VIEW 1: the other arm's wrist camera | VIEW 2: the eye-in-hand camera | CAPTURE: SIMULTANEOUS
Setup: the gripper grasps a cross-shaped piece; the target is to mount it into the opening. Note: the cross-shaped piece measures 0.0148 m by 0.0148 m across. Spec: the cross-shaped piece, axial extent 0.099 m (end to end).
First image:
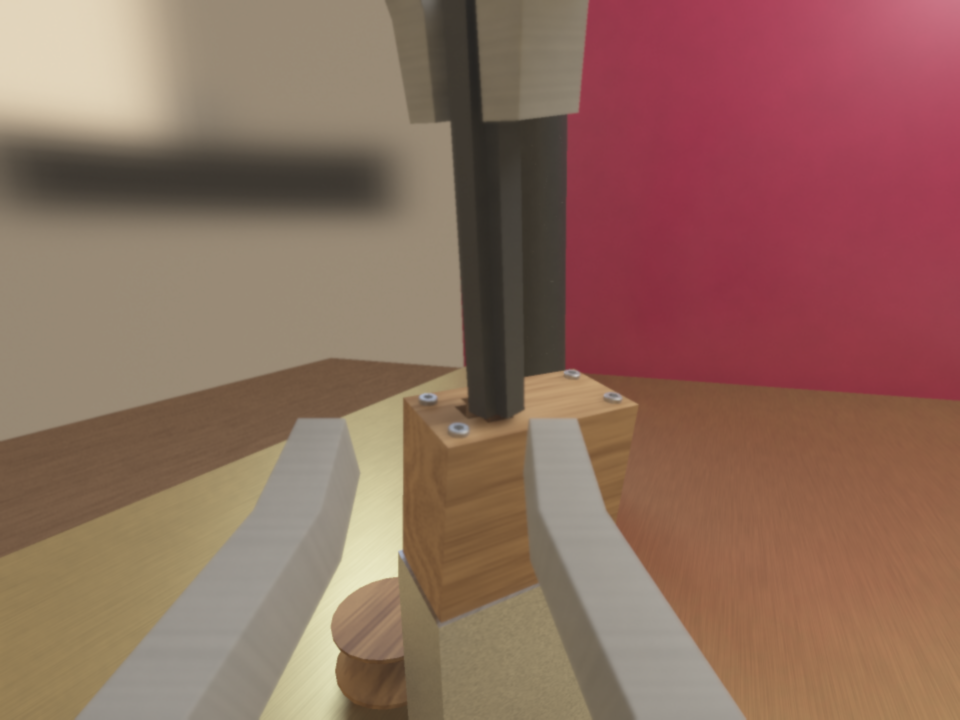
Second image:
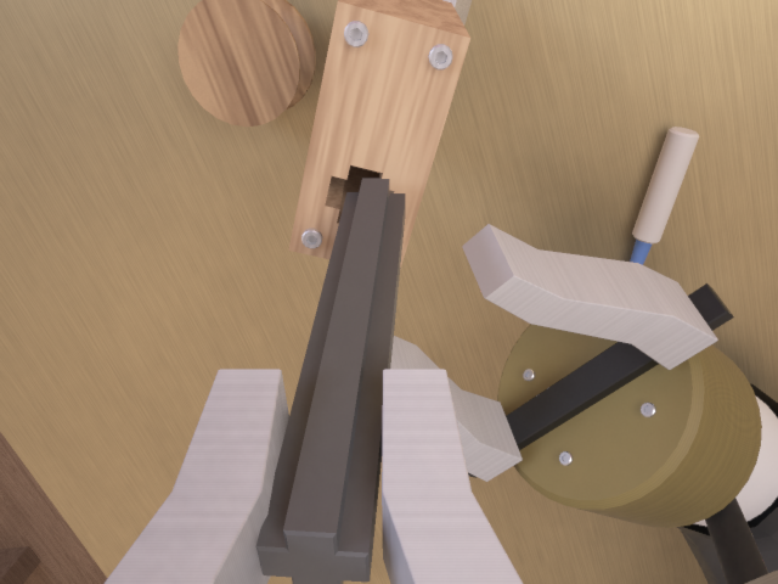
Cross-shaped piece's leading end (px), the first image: (496, 407)
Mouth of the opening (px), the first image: (486, 407)
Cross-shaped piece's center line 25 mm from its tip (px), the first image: (493, 321)
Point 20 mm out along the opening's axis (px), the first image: (491, 341)
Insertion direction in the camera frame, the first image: [-0.06, 0.93, 0.35]
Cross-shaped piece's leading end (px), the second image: (376, 203)
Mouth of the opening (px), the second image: (359, 198)
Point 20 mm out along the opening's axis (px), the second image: (355, 232)
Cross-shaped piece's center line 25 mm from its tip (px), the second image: (367, 258)
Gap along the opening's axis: 2.1 mm
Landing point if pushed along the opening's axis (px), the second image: (376, 200)
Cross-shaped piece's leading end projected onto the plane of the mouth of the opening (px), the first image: (496, 414)
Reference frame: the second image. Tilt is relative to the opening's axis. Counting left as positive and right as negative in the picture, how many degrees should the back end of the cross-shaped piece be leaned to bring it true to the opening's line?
-3°
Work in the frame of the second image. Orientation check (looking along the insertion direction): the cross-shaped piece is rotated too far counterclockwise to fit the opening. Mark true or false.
True
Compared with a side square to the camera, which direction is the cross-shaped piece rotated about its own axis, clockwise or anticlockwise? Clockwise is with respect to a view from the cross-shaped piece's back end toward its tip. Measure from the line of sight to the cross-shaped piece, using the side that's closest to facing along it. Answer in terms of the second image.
Anticlockwise
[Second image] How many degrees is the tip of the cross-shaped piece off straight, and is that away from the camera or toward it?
6°, toward the camera
